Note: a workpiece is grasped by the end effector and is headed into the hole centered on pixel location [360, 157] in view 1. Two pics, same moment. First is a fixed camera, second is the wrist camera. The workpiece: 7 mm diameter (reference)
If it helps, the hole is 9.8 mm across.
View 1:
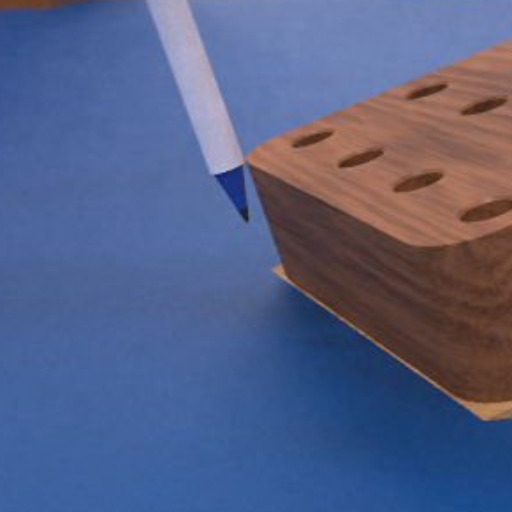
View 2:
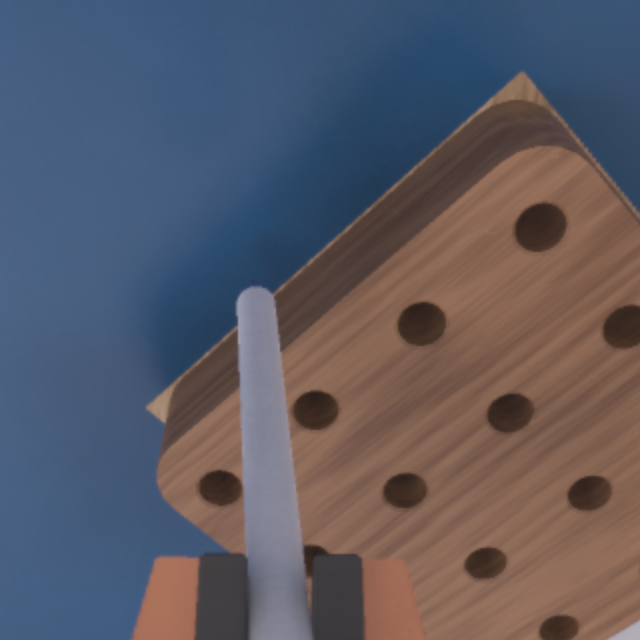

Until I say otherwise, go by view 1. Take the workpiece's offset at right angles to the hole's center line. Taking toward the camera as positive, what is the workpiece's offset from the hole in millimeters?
24.3 mm
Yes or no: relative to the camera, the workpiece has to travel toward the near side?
No
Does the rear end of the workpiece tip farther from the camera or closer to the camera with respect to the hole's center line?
Farther
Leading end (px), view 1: [247, 222]
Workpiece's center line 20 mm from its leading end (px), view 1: [212, 125]
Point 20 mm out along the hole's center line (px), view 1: [330, 67]
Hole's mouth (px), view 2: [422, 325]
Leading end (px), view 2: [254, 281]
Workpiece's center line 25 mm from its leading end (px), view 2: [258, 335]
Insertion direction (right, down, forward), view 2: [0.01, -0.57, 0.82]
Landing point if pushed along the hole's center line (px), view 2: [254, 277]
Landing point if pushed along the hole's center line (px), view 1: [250, 229]
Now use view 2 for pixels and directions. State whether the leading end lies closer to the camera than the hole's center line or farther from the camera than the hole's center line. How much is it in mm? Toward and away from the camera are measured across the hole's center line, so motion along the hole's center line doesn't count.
14.2 mm closer
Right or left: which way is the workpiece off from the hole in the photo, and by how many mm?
Left, 32.1 mm
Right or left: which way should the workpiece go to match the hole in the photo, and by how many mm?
Right, 32.1 mm
